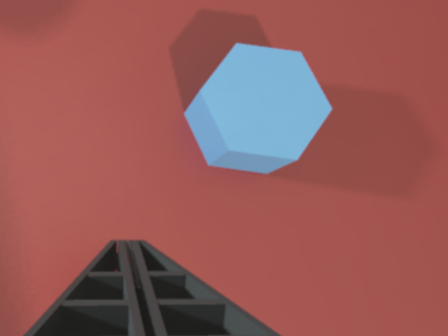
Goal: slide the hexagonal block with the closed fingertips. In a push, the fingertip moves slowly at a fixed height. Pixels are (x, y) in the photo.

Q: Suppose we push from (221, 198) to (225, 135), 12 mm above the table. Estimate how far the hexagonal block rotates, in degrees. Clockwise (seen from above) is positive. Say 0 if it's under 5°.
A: 13
